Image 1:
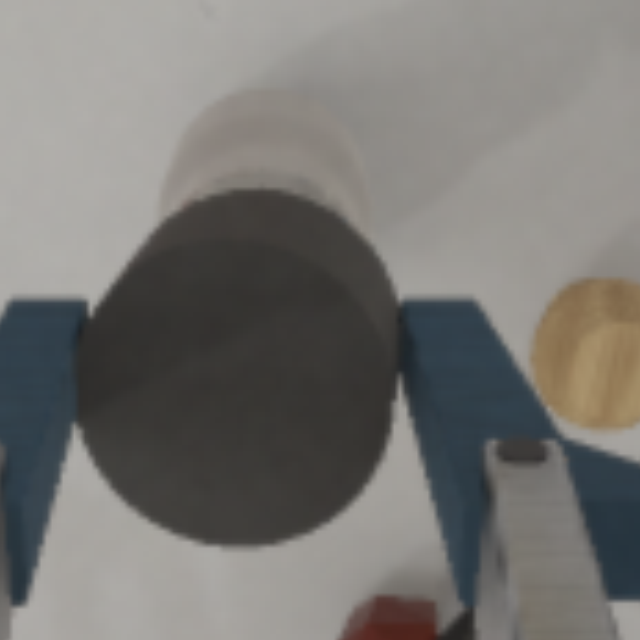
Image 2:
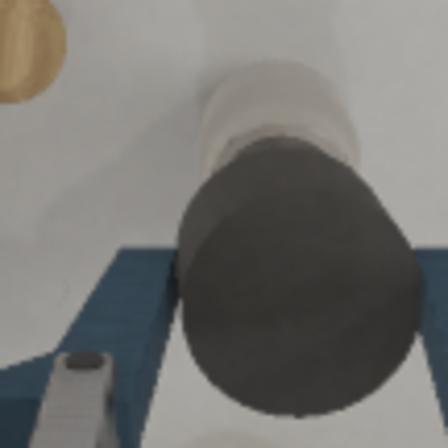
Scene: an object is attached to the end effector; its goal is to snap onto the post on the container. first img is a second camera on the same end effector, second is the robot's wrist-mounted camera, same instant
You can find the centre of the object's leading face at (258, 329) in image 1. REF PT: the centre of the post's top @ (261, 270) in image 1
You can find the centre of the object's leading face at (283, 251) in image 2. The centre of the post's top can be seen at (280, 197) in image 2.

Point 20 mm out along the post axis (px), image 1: (259, 314)
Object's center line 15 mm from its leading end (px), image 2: (295, 284)
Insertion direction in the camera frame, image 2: [-0.03, -0.31, 0.95]
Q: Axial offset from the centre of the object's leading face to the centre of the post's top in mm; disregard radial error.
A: Hard to tell from this far: probably 12 to 34 mm. A closer look would settle it.
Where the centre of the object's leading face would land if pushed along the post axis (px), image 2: (281, 201)
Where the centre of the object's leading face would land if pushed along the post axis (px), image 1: (261, 265)
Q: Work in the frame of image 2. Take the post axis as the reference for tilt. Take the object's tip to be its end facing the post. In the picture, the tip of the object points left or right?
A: left
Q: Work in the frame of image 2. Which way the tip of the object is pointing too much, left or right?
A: It points too much to the left.
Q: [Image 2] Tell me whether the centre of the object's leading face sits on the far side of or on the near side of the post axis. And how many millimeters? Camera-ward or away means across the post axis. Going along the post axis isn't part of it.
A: 0.7 mm to the far side
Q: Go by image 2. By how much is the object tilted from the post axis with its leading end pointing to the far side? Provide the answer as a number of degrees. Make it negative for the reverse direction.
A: -0.5
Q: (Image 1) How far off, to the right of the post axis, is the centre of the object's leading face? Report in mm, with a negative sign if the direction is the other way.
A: -0.1
